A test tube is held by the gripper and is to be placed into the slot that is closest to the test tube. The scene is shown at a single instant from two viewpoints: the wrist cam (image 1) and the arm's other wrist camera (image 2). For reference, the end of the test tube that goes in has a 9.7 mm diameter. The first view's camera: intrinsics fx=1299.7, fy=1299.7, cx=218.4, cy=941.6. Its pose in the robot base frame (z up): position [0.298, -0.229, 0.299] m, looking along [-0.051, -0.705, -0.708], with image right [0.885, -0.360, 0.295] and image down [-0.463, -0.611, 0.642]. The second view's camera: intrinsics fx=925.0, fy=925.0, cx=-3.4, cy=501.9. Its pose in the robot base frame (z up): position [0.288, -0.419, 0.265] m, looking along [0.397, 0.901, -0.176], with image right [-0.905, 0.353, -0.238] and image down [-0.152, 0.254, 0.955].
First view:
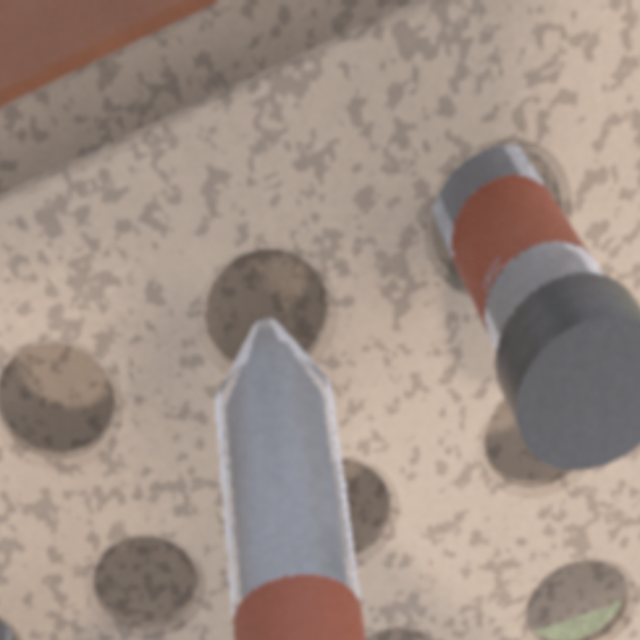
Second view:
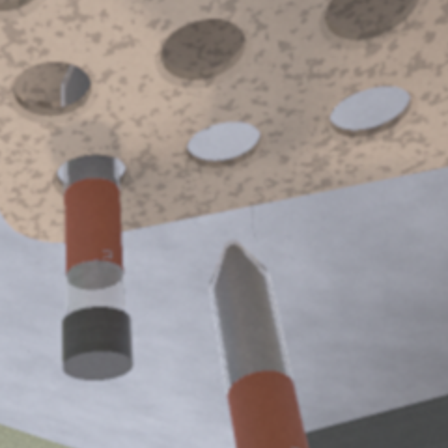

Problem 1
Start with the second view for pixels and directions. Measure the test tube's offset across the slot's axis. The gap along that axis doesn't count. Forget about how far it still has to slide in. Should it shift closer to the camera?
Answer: Yes
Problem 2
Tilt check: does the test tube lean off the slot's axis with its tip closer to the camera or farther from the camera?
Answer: farther
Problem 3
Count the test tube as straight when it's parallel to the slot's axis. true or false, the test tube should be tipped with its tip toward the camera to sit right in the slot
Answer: true
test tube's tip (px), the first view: (266, 330)
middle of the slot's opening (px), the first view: (267, 318)
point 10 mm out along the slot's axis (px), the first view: (276, 363)
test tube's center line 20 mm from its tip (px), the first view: (285, 506)
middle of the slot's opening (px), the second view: (224, 149)
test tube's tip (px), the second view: (231, 245)
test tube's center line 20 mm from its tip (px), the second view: (249, 335)
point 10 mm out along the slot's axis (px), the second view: (228, 202)
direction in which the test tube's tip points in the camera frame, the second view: [0.00, -0.85, 0.53]
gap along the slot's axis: 15 mm
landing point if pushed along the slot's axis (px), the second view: (225, 168)
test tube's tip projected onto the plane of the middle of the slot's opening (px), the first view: (252, 263)
